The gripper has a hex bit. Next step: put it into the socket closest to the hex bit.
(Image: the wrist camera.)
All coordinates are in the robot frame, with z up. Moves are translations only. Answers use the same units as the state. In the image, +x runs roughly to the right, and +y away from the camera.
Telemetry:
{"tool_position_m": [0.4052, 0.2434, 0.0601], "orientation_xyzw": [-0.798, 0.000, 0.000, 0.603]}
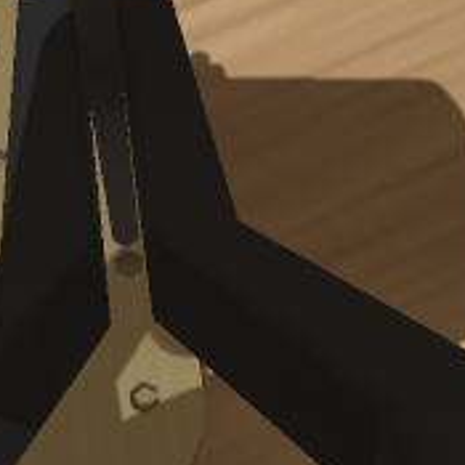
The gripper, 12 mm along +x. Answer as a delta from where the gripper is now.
[0.0120, 0.0000, 0.0000]
